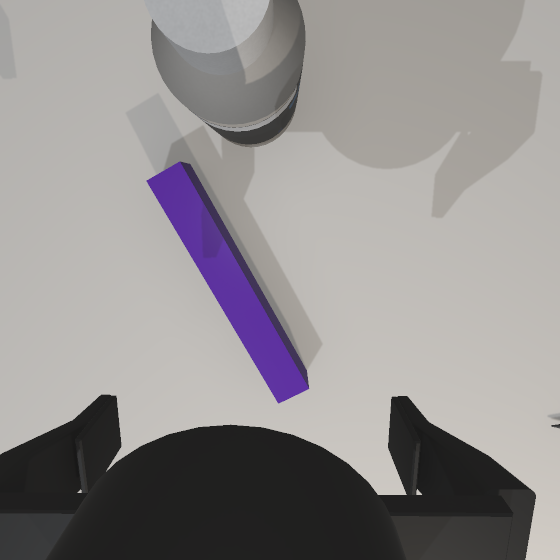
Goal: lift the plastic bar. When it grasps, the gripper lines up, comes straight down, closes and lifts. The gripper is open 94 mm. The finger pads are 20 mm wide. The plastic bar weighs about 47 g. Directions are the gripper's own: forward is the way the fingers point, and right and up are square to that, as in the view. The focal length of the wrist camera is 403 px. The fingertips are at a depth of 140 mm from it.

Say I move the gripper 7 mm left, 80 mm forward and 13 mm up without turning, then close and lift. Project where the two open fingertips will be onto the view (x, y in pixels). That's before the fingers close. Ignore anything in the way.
[163, 314] and [338, 315]

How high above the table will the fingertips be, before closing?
10 mm

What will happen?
It's held firmly, and lifts cleanly.

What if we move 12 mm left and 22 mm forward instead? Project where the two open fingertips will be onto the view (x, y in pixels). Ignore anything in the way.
[112, 389] and [346, 390]

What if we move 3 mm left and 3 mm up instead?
[109, 413] and [380, 415]
